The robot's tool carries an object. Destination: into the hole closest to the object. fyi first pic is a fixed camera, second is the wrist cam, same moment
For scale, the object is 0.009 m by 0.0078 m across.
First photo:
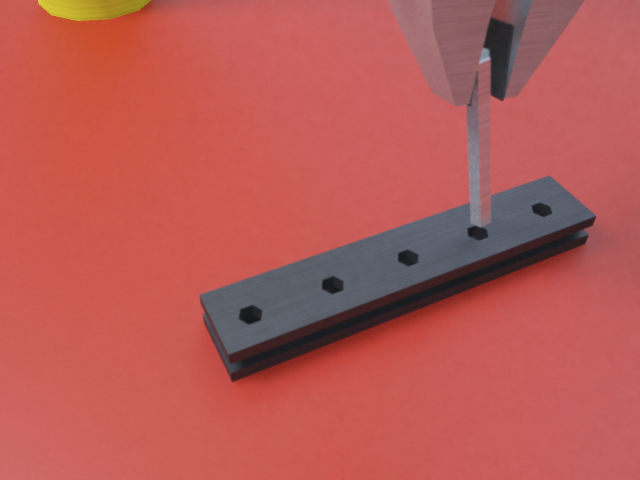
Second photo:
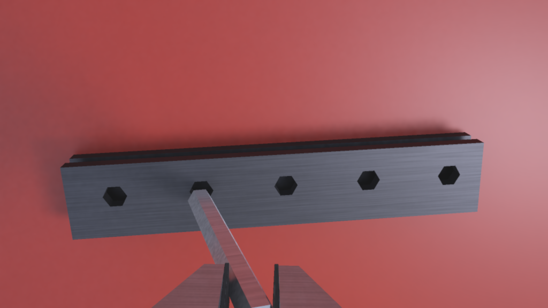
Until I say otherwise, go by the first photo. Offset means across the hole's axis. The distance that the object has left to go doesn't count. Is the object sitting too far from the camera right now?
Yes
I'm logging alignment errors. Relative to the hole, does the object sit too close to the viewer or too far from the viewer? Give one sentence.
It sits too far from the viewer.
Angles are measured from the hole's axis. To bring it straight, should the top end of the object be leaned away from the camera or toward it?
Lean it 10 degrees away from the camera.
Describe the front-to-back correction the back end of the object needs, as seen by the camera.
Leaning away from the camera
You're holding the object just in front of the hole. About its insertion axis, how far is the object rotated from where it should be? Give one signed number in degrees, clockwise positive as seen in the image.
+4°
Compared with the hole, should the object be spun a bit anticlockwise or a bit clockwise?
anticlockwise
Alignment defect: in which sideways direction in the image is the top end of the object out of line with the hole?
Left
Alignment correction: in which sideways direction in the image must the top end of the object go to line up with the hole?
Right
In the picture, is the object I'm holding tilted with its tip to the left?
No
